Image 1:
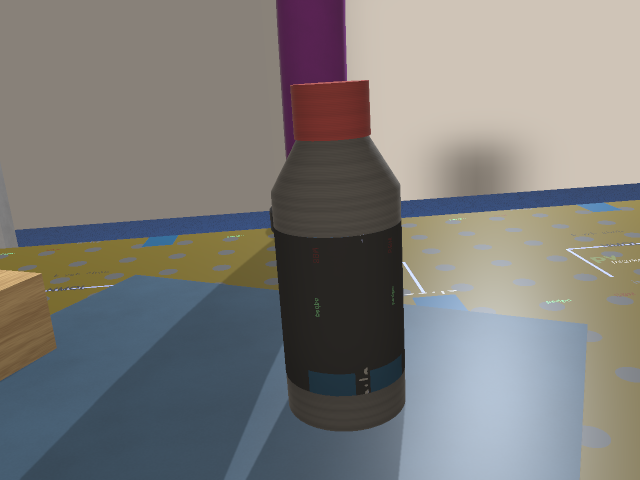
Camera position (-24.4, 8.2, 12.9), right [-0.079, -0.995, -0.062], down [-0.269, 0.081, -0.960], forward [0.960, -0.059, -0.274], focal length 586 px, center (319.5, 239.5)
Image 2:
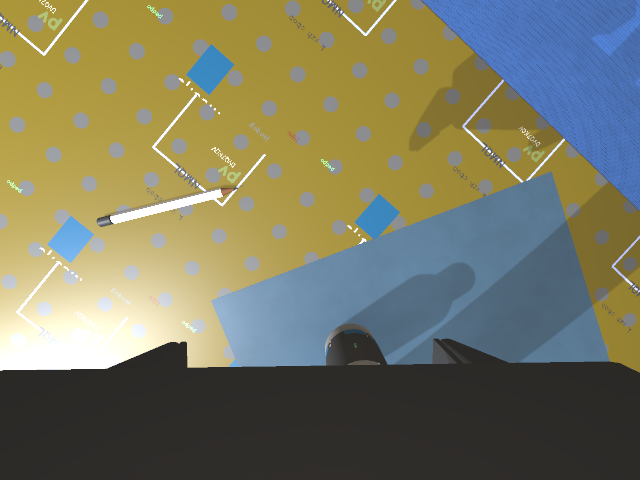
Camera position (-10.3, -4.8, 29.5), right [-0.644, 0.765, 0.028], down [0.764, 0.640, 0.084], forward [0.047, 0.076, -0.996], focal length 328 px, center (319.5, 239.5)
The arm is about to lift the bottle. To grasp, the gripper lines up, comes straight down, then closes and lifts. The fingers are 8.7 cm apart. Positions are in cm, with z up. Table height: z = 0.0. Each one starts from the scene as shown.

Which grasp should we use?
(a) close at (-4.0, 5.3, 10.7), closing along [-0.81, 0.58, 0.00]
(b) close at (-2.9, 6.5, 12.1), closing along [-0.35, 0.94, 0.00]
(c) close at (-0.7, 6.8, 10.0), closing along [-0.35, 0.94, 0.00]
(b)

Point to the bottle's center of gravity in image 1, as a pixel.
(340, 273)

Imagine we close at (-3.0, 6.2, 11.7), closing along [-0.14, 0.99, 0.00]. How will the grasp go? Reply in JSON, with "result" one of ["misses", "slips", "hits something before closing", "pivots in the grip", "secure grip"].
{"result": "secure grip"}

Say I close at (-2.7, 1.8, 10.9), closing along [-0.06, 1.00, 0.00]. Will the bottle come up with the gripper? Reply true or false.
false

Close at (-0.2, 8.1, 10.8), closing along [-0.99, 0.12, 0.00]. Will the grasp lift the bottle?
No

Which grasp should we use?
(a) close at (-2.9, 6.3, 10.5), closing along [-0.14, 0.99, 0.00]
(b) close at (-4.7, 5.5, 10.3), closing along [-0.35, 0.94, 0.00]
(a)

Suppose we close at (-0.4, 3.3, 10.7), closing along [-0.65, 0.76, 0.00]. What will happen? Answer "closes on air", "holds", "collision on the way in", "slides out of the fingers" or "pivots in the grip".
collision on the way in
